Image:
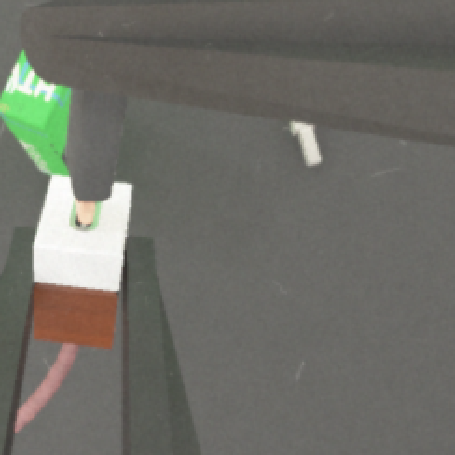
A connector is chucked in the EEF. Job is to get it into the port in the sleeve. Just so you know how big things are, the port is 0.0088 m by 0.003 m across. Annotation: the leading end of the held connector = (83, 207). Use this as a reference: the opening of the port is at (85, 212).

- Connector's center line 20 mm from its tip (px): (96, 107)
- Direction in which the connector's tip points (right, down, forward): [-0.10, 0.65, 0.76]
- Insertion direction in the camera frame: [-0.05, 0.72, 0.69]
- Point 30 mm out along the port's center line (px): (96, 45)
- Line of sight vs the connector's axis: 47.6 degrees
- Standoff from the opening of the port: 2 mm
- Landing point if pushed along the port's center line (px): (82, 217)

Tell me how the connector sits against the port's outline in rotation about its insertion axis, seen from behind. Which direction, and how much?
Counterclockwise, 14.7 degrees

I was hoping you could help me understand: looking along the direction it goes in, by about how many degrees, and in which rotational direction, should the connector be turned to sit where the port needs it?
14.7° clockwise

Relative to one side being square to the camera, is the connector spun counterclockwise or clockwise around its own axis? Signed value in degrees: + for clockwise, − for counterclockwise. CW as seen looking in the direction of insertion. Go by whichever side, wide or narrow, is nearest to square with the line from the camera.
-12.4

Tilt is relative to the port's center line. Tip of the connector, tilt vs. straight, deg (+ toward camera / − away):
-5.6°

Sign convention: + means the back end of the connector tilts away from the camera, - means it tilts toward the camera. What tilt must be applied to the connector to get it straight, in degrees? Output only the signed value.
+5.6

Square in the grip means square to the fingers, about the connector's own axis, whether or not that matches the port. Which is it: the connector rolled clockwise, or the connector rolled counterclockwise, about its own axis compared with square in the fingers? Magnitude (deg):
Clockwise, 31.4 degrees

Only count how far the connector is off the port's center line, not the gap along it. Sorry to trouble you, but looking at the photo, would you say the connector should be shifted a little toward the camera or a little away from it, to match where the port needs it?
away

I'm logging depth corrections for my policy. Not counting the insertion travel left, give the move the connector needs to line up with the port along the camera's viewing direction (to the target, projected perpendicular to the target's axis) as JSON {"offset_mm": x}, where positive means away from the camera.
{"offset_mm": 1}
